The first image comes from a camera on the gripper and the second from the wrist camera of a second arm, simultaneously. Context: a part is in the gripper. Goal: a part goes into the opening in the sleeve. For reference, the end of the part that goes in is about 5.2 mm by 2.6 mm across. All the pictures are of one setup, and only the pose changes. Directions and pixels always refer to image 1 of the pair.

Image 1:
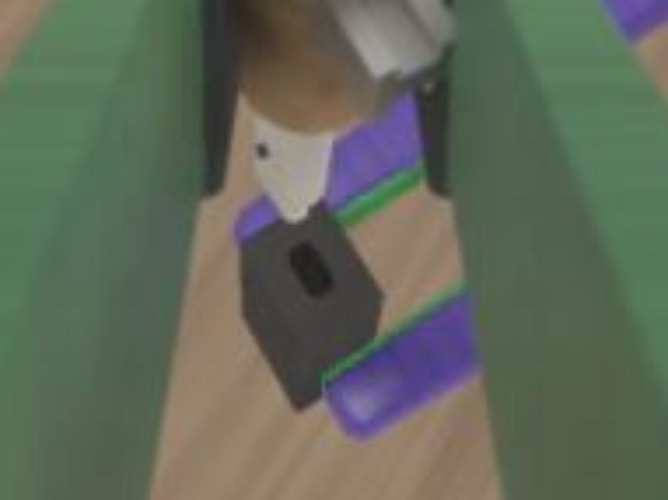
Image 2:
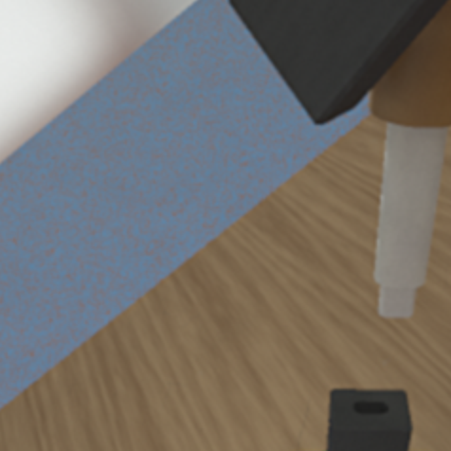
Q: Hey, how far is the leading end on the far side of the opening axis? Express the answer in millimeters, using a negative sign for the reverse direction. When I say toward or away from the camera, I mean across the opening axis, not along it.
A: 0.9
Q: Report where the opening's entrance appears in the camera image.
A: [310, 269]

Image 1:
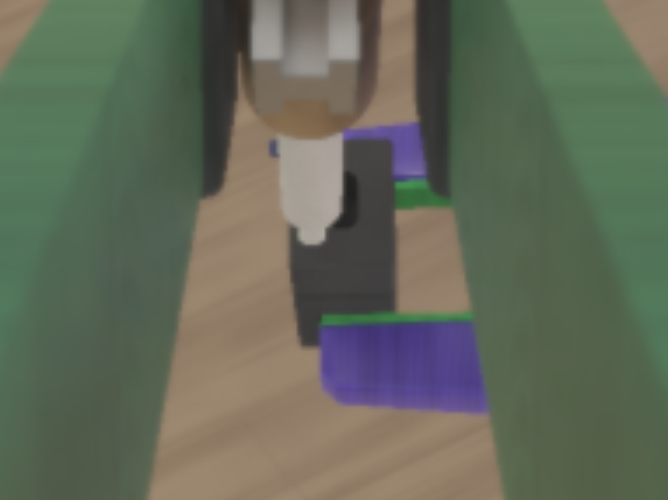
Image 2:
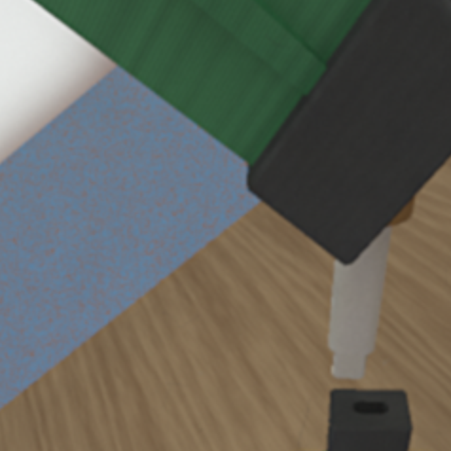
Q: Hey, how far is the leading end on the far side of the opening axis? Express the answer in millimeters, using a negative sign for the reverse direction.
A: -3.7
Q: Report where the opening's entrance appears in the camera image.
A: [342, 199]

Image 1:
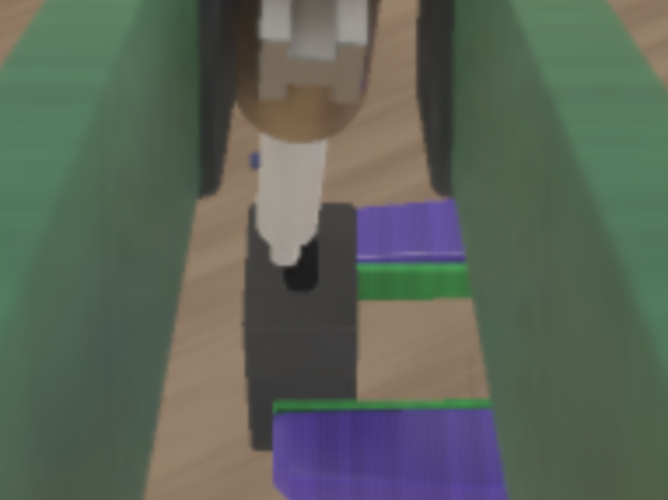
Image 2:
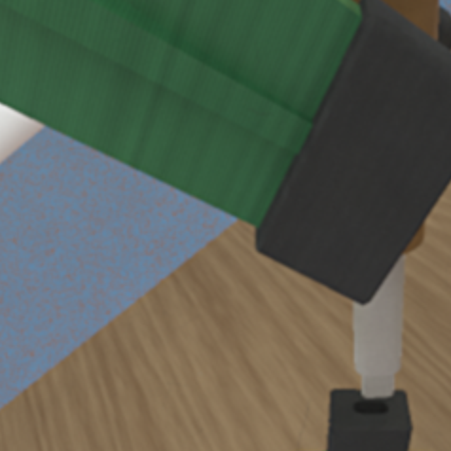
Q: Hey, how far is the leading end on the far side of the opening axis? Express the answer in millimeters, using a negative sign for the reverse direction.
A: 1.2
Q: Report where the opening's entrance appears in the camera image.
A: [301, 262]

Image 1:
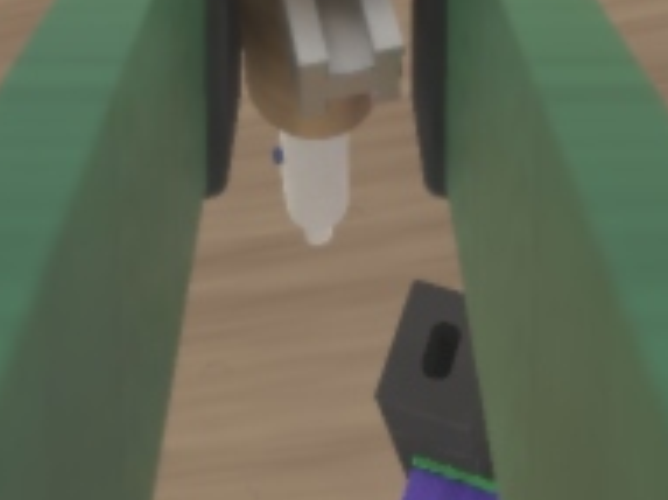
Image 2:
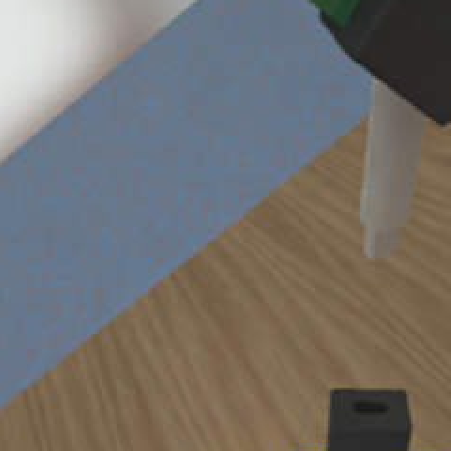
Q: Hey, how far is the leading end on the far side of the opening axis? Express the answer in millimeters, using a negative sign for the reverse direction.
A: 5.9
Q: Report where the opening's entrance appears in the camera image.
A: [441, 350]

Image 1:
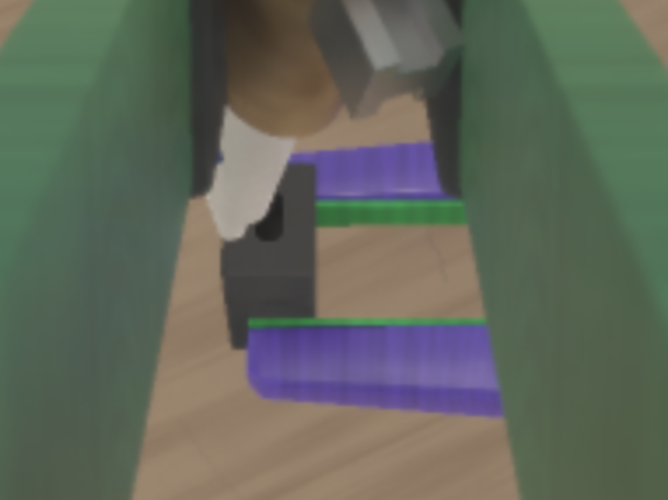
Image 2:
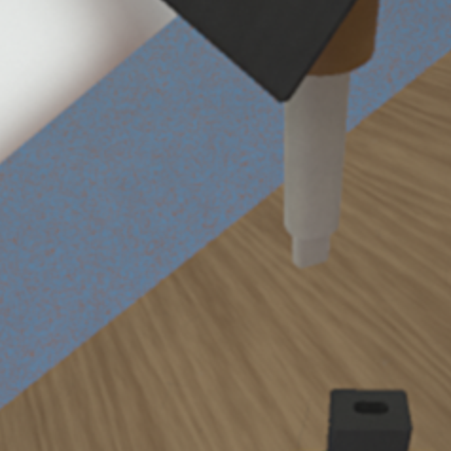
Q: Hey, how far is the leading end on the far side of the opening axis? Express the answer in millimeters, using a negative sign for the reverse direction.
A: -10.2
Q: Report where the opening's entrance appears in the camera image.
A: [269, 216]
